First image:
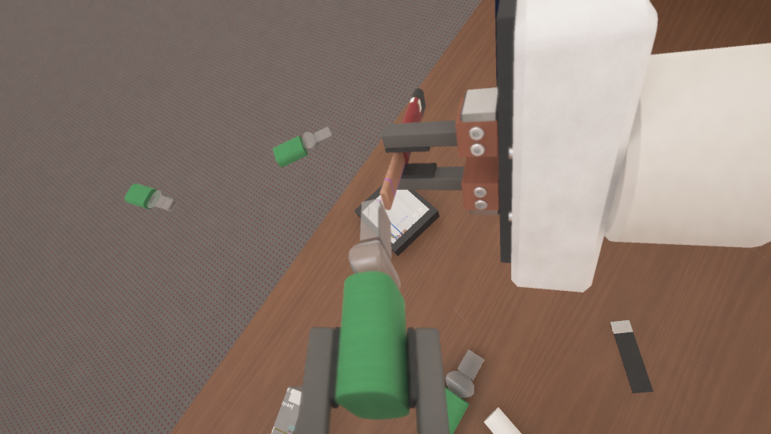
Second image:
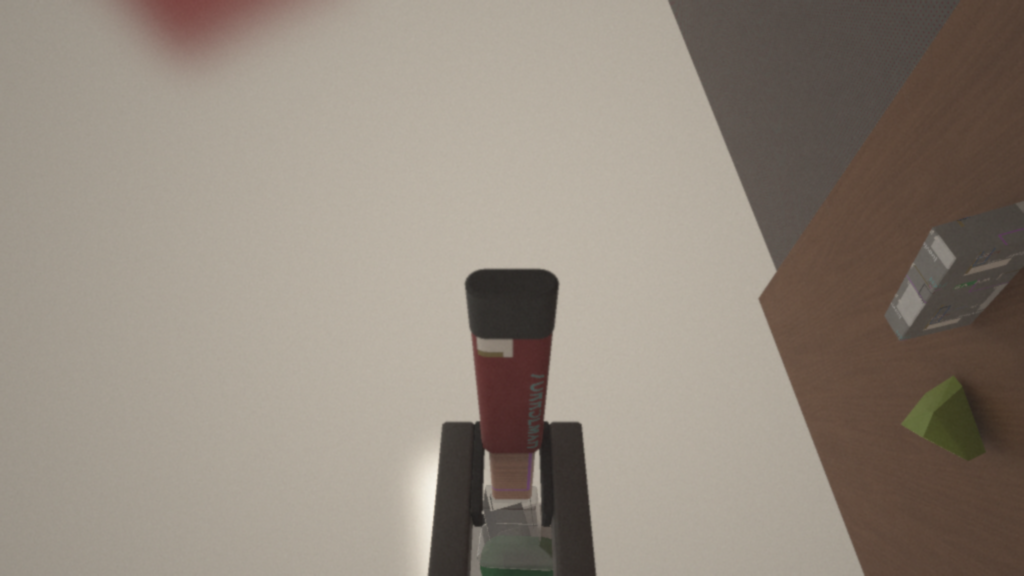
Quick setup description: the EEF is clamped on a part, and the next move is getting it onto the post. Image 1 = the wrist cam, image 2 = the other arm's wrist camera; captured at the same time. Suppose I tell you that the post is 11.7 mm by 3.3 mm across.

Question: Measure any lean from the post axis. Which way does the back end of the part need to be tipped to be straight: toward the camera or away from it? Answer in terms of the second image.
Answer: The back end needs to be tipped away from the camera.

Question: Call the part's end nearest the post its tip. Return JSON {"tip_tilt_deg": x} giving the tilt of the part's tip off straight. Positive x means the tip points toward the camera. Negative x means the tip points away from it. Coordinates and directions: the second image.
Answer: {"tip_tilt_deg": -13}

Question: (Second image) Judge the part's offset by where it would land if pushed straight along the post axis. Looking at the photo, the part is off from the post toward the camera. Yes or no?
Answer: No

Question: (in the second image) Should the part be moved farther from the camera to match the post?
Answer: No

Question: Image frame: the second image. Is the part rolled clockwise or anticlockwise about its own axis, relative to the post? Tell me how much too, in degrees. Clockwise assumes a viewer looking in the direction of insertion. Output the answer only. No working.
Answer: 4° anticlockwise

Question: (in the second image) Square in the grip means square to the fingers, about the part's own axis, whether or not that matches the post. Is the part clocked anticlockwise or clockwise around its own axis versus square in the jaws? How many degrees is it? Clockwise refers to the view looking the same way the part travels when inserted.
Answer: 19° anticlockwise

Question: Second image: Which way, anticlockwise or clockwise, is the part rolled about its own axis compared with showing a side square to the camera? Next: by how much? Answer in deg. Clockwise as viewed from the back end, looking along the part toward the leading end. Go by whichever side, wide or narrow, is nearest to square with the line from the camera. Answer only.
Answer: 14° anticlockwise
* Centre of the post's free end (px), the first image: (385,201)
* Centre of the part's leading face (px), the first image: (376,212)
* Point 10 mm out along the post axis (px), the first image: (379,217)
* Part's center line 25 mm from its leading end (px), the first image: (376,260)
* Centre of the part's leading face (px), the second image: (509,496)
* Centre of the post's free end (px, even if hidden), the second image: (512,494)
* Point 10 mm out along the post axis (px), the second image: (512,506)
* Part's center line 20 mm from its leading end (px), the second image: (515,531)
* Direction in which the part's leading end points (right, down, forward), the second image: [-0.09, -0.81, -0.58]
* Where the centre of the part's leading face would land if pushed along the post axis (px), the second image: (509,488)
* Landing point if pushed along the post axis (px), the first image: (380,200)

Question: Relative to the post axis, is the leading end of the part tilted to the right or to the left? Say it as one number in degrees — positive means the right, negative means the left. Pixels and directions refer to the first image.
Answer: -14
